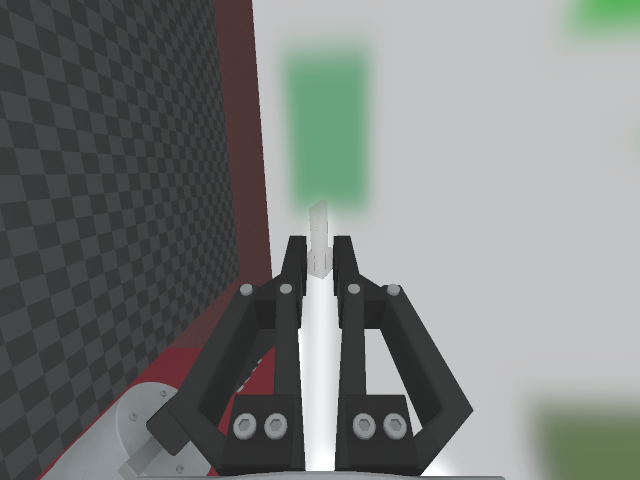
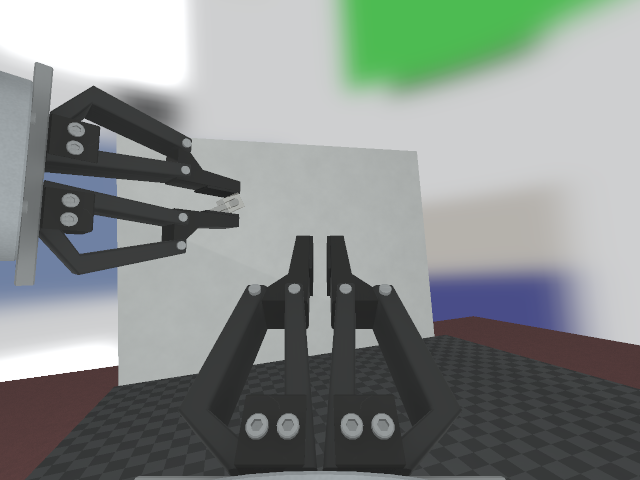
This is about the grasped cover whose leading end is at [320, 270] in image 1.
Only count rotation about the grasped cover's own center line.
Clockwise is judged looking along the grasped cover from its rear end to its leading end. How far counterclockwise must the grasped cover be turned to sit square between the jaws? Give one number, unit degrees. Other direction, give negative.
+30
